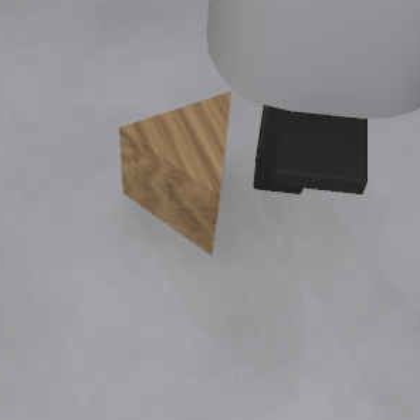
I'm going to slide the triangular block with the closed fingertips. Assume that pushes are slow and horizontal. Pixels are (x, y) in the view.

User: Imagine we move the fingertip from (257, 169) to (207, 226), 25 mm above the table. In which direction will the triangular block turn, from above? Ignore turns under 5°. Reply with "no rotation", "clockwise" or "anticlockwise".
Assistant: clockwise
